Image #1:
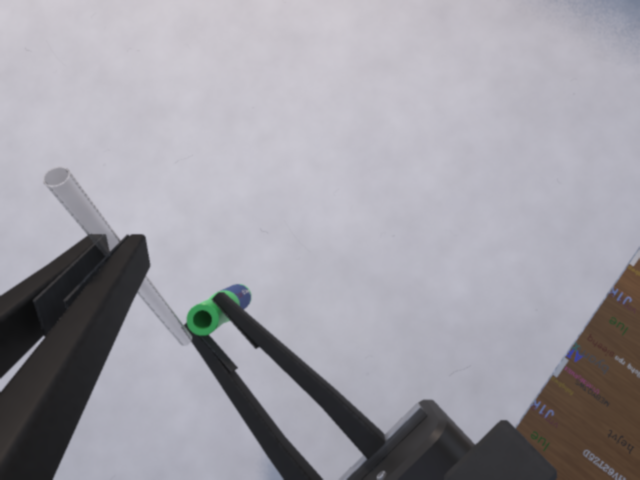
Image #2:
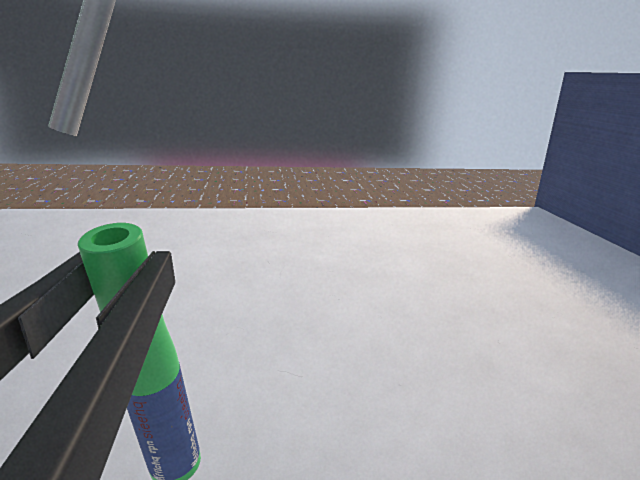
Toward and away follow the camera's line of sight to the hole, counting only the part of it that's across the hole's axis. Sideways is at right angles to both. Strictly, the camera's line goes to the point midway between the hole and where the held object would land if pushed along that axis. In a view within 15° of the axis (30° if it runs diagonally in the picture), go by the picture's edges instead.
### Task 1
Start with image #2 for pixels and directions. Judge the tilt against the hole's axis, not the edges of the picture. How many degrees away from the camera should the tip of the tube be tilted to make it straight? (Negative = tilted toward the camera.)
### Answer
9.7°
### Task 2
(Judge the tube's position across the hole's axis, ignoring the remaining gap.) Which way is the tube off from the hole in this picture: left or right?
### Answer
left
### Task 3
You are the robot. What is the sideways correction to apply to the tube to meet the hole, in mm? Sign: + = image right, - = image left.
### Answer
+3.6 mm
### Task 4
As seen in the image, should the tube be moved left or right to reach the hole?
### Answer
Right
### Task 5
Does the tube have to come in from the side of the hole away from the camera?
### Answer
No
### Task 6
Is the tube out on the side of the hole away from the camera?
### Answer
No
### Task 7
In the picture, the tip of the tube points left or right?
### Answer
left
